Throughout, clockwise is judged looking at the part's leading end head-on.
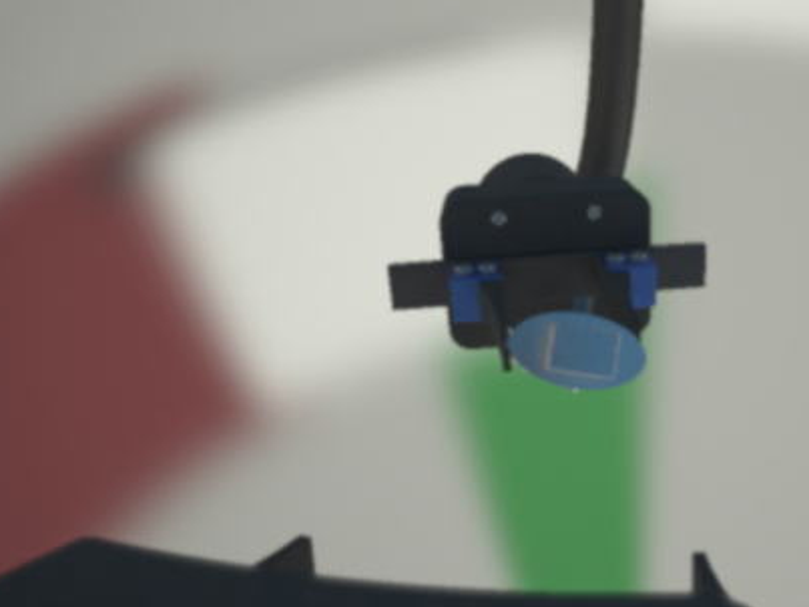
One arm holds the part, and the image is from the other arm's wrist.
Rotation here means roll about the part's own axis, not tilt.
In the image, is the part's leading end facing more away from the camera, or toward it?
toward
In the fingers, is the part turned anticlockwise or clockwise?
clockwise
